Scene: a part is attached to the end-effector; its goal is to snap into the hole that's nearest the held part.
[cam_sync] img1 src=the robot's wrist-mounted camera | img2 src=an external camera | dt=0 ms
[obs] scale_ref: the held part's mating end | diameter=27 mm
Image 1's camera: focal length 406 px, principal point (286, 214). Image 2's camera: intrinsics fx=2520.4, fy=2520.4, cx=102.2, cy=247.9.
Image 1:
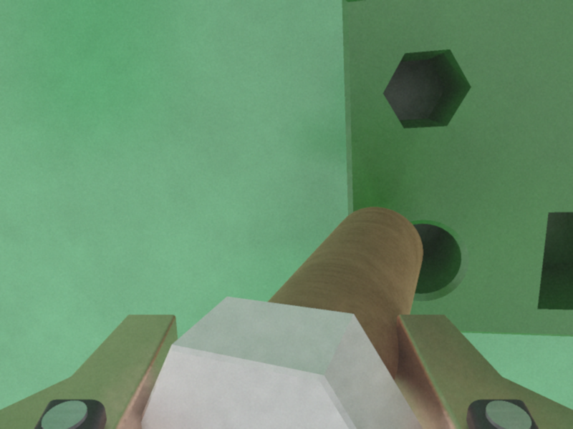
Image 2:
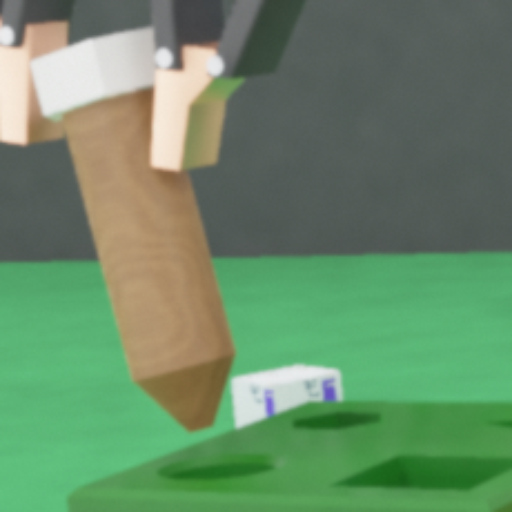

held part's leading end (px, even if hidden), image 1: (385, 233)
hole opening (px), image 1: (421, 261)
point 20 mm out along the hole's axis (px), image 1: (430, 287)
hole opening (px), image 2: (221, 466)
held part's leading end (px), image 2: (201, 429)
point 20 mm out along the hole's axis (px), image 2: (213, 385)
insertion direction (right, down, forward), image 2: [0.10, 0.99, 0.10]
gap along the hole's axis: 6.4 mm
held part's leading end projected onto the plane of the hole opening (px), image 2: (203, 454)
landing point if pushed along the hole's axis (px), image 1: (384, 227)
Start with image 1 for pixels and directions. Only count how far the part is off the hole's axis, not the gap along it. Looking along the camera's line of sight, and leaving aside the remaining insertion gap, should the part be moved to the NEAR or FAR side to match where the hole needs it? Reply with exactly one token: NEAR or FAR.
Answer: FAR
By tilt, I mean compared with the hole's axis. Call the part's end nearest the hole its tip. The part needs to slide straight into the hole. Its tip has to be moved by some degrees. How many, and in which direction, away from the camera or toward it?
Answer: 4 degrees, toward the camera.
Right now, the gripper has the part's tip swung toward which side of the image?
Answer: Right
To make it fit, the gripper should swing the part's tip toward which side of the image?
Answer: Left
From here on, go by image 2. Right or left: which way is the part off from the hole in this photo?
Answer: It's off to the left.
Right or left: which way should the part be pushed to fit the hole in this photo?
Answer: It should be pushed to the right.
